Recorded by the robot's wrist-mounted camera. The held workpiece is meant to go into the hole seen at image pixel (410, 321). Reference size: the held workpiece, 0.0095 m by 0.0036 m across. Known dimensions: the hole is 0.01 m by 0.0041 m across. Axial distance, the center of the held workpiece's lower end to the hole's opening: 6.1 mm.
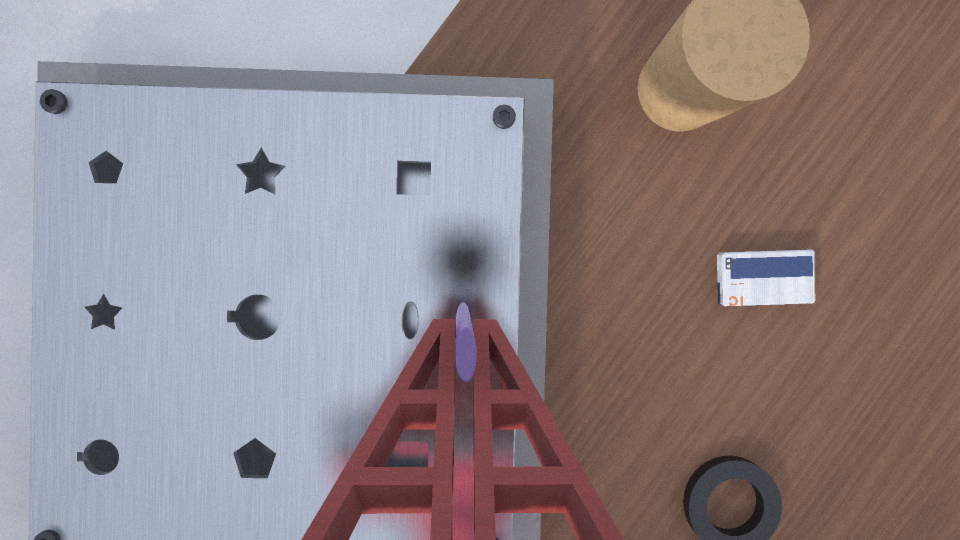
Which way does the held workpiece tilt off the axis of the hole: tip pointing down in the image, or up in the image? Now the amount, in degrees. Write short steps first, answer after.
Tip at [463, 320]
50 mm back along its center line: [465, 353]
If it were straight, that would be at [461, 350]
The difference has a component of 3.0 px down in the image
At about 5.75 px/mm, that's 3.0 / 5.75 = 0.5 mm
Its tail end leans asin(0.5 / 50) = 1° that way, so its tip points up in the image
Final answer: up, 1°

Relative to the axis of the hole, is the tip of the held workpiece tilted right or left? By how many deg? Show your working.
Tip at [463, 320]
50 mm back along its center line: [465, 353]
If it were straight, that would be at [461, 350]
The difference has a component of 4.1 px right
At about 5.76 px/mm, that's 4.1 / 5.76 = 0.7 mm
Its tail end leans asin(0.7 / 50) = 1° that way, so its tip points left
Final answer: left, 1°

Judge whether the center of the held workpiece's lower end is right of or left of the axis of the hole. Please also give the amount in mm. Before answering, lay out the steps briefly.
Tip at [463, 320], hole at [410, 321]
Gap along the axis ≈ 6.1 mm
Pushed straight in, it lands at [463, 318]
Its miss has a component of 53.0 px right
Scale that way ≈ 3.74 px/mm
Offset = 53.0 / 3.74 = 14.2 mm
Final answer: right, 14.2 mm

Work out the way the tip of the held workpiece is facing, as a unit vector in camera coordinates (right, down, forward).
[-0.04, -0.03, 1.00]

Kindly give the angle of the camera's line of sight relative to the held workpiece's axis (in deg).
6°
